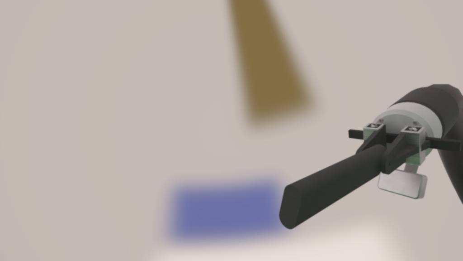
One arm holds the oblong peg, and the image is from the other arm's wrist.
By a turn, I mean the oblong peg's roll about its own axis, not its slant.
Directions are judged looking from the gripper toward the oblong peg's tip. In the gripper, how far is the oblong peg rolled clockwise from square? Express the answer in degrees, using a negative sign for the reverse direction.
-15.7
